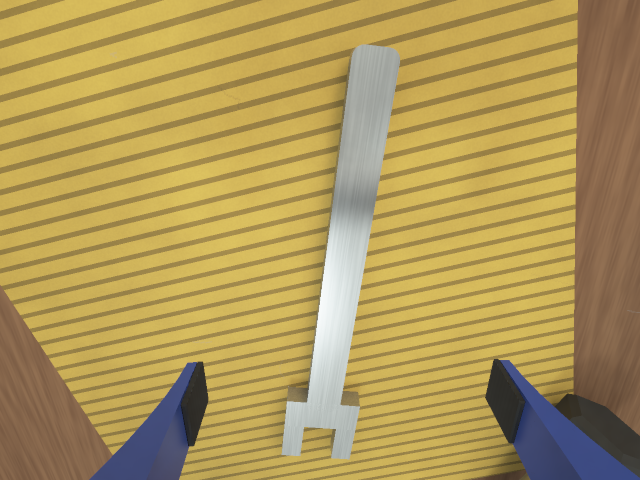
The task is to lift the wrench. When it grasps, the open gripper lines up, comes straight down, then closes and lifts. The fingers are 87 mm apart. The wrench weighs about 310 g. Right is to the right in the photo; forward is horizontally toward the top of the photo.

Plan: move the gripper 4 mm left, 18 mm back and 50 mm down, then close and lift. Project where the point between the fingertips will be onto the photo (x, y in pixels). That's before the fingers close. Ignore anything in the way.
(329, 330)

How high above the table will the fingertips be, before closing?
17 mm

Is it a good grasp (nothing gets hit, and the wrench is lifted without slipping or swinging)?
No.
